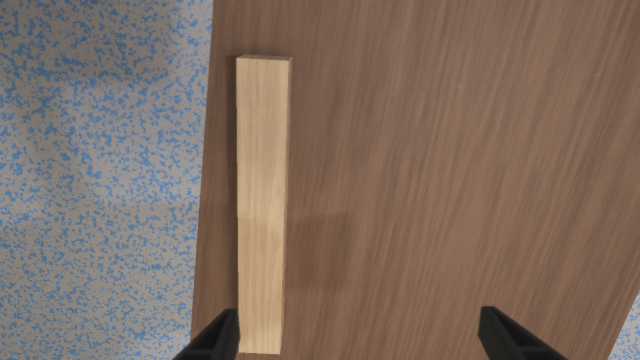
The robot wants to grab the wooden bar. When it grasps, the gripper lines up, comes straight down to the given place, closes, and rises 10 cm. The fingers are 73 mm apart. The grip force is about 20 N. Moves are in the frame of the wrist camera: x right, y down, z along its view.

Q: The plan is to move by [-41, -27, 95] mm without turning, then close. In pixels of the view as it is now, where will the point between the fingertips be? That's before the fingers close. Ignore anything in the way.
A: [263, 212]

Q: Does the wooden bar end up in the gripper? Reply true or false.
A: true

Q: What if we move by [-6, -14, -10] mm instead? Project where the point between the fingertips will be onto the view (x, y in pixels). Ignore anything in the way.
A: [341, 284]

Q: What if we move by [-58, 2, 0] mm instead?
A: [169, 329]
